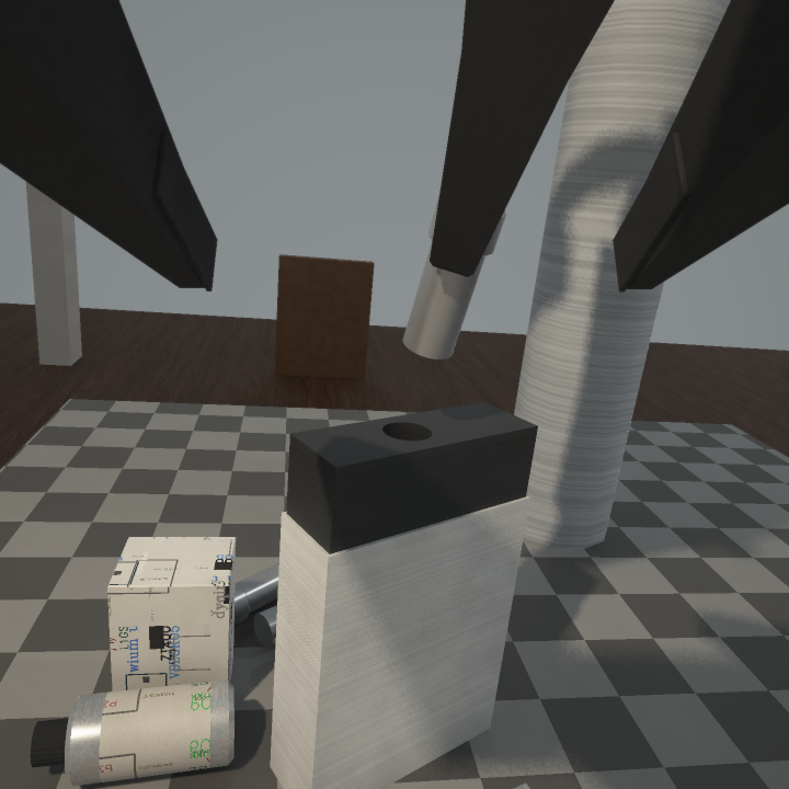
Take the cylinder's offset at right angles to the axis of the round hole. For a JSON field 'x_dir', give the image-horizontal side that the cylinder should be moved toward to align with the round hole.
left

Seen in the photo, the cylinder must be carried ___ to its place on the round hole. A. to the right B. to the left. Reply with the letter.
B

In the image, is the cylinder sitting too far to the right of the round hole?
Yes

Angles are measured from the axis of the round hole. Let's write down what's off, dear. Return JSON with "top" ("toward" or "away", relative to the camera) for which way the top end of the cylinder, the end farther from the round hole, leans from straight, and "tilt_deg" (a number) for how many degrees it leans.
{"top": "toward", "tilt_deg": 11}

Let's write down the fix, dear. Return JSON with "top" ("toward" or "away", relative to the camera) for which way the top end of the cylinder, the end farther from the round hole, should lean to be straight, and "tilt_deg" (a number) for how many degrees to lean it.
{"top": "away", "tilt_deg": 11}

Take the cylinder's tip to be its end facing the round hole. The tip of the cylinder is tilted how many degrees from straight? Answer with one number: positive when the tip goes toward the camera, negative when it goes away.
-11°

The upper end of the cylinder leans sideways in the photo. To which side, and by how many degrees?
Right, 10°
